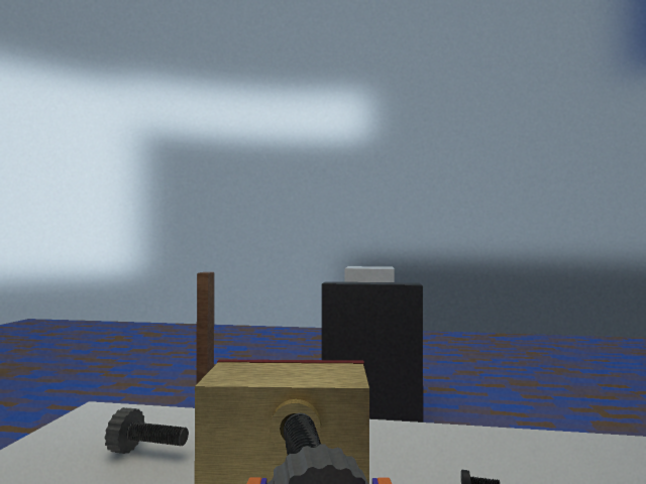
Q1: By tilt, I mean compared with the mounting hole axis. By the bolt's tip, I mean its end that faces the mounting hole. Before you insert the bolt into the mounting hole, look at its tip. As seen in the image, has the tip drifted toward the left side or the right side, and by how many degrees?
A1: The left side, 11.4 degrees
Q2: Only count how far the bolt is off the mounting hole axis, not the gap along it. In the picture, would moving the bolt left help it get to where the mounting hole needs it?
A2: Yes
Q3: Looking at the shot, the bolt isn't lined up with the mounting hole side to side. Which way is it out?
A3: Right
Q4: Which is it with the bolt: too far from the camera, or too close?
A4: Too close to the camera, 10 mm.
